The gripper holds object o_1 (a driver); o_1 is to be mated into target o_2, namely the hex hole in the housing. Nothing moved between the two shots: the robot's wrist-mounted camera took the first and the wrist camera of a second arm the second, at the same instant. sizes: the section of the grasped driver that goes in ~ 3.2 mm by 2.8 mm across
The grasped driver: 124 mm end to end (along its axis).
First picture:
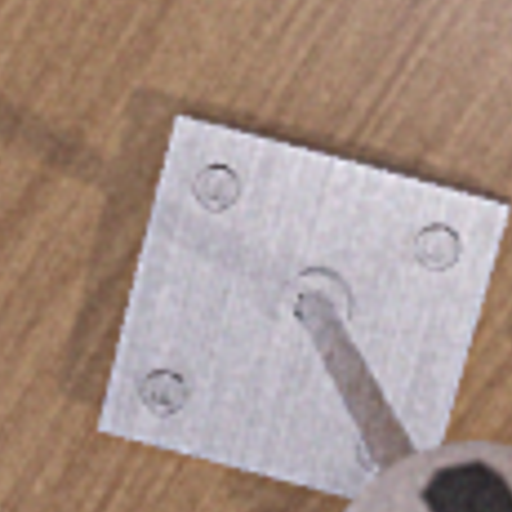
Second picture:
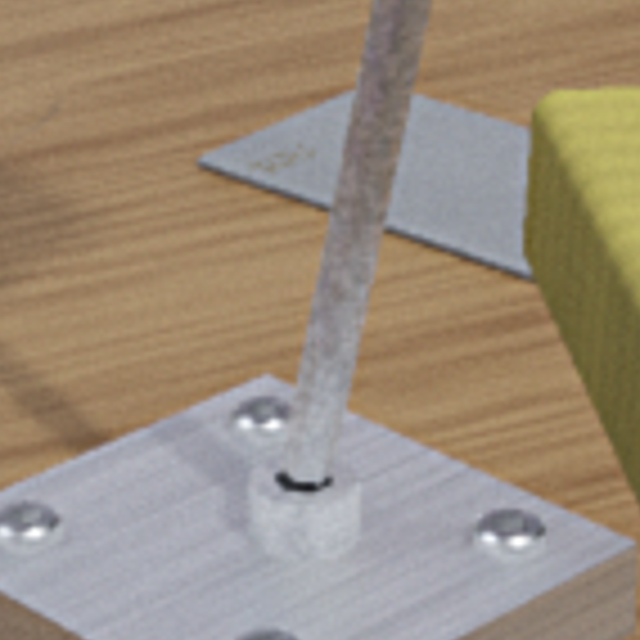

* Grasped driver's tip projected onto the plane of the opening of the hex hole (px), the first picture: (314, 306)
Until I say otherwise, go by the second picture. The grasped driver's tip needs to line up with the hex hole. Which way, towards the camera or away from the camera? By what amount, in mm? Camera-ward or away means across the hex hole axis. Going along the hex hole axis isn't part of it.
0 mm
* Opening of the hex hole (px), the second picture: (303, 479)
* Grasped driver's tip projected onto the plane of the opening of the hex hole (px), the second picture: (306, 477)
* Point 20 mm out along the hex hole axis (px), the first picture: (289, 351)
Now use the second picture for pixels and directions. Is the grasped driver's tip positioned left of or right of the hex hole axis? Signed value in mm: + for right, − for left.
0
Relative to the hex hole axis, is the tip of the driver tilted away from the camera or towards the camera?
Away
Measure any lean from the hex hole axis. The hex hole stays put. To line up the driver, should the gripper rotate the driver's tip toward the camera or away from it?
Rotate the tip 9.9° toward the camera.
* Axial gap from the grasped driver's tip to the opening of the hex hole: 0 mm
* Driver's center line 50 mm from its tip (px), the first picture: (400, 465)
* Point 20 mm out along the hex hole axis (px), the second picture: (299, 178)
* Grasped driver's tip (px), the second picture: (306, 470)
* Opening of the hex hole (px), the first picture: (314, 309)
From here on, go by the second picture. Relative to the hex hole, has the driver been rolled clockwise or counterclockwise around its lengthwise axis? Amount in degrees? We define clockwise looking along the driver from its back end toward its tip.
Can't tell exactly from this view: somewhere between 5.0° clockwise and 26.0° counterclockwise. A closer look or another angle would help.
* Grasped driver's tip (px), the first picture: (313, 307)
